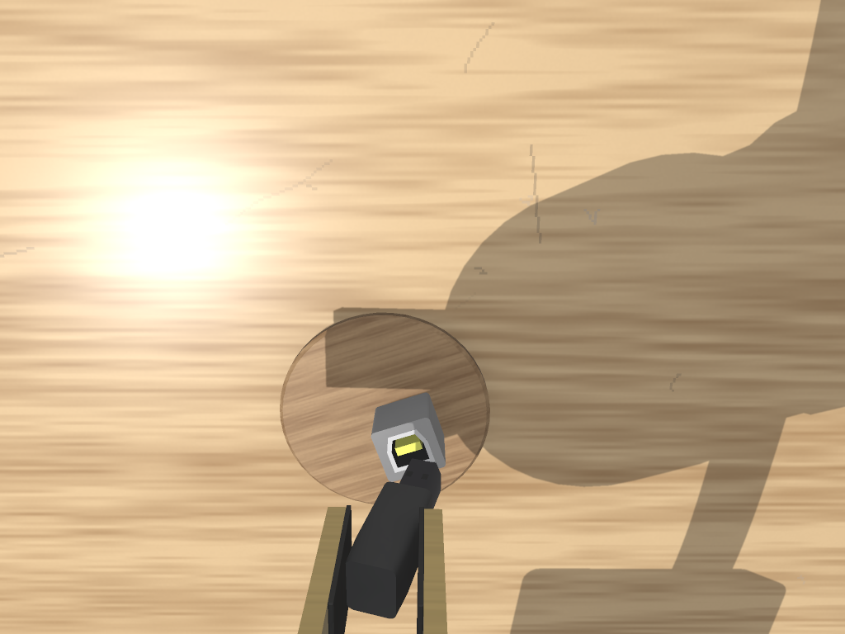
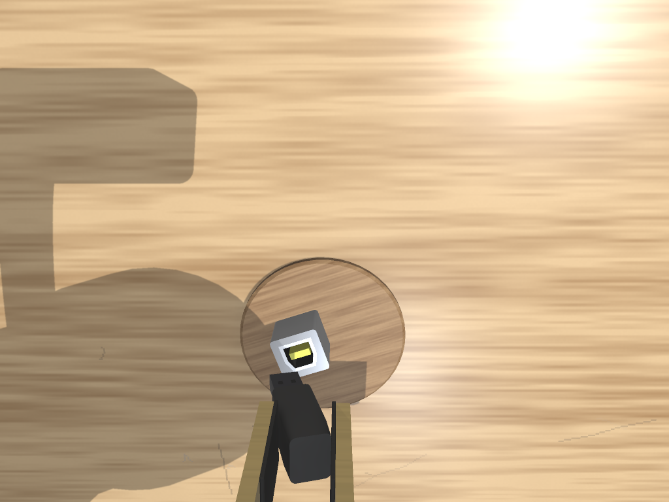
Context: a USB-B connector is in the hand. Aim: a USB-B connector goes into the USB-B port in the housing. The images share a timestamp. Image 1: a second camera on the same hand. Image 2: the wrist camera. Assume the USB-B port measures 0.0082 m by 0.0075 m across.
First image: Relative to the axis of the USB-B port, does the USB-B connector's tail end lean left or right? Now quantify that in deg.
Left, 15 degrees

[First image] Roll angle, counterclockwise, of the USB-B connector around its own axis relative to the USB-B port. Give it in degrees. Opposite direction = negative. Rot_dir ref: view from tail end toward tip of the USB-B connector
-20

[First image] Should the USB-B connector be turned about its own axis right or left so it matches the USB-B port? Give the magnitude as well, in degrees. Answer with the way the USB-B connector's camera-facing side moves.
Left, 20 degrees

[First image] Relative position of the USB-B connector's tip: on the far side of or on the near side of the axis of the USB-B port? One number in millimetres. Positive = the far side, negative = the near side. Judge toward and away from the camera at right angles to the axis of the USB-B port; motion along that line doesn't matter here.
-2

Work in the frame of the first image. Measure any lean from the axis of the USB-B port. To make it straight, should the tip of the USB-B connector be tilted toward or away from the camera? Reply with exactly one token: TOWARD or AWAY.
AWAY

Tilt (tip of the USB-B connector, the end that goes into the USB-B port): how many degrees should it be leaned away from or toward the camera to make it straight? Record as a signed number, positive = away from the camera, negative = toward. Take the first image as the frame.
5°

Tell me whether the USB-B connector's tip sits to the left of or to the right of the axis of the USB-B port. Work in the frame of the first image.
Right

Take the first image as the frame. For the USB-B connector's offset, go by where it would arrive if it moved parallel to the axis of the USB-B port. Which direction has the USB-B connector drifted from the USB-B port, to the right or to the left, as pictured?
It has drifted to the right.
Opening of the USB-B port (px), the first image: (408, 450)
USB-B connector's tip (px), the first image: (424, 473)
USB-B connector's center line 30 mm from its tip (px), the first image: (379, 570)
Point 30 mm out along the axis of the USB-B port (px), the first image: (405, 526)
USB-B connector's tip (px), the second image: (283, 384)
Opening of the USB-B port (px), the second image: (299, 355)
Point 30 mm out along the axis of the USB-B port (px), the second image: (291, 416)
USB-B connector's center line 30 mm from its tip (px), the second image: (306, 445)
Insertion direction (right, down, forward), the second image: [0.00, -0.32, 0.95]
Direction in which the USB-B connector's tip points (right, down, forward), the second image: [-0.27, -0.23, 0.94]
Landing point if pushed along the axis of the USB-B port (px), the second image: (287, 360)
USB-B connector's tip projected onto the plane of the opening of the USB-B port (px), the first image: (424, 444)
